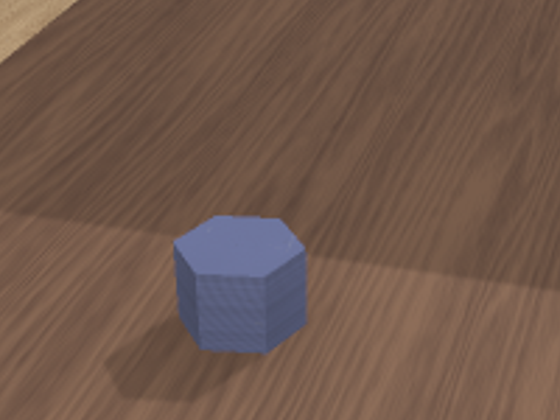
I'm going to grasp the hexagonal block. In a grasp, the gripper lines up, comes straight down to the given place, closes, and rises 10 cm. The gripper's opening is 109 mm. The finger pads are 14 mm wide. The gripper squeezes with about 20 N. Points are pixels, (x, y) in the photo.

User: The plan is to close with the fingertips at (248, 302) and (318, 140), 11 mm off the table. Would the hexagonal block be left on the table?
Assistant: Yes.
